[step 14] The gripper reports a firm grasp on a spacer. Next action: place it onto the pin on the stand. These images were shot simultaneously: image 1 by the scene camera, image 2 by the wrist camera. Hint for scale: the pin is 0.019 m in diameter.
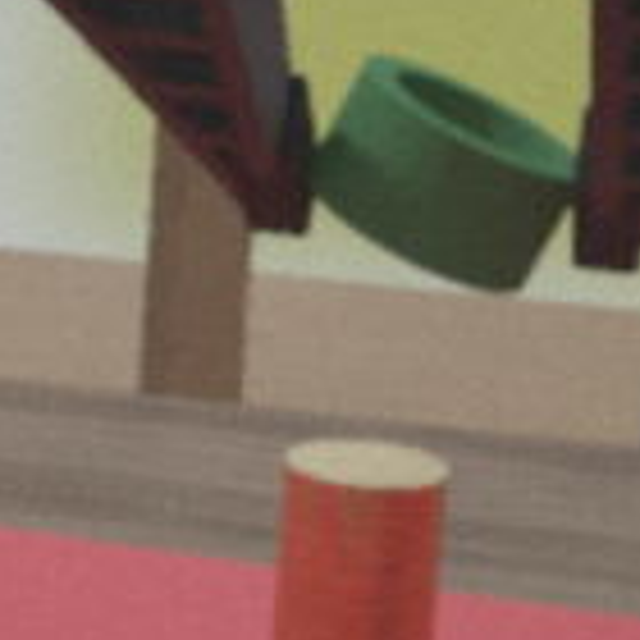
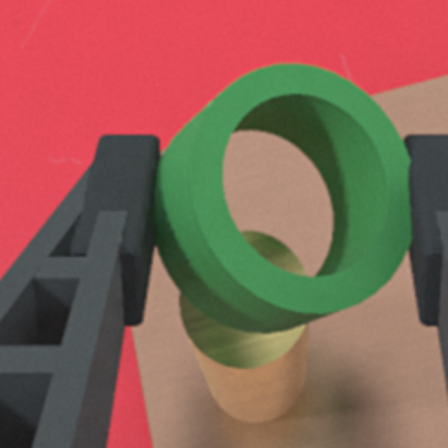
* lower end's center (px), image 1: (413, 230)
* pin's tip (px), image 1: (366, 463)
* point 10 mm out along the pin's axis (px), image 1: (373, 381)
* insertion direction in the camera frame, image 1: [-0.04, 0.98, 0.21]
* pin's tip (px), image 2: (244, 297)
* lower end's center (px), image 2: (257, 212)
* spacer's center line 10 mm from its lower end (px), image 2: (289, 193)
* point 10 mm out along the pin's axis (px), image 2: (241, 281)
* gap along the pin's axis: 27.5 mm
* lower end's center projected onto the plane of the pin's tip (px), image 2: (263, 264)
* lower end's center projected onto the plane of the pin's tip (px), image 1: (394, 456)
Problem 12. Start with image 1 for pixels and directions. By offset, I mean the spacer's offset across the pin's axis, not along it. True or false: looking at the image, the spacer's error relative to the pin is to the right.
True
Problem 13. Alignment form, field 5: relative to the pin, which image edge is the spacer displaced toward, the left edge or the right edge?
Right edge
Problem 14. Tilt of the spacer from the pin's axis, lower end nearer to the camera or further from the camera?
further
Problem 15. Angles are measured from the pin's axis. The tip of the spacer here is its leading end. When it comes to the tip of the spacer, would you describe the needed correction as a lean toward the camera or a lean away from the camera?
Toward
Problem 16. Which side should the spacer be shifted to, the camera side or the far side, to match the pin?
The camera side, 4.2 mm.
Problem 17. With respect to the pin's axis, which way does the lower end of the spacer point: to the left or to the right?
left
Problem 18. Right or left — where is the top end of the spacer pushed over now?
It is pushed over to the right.
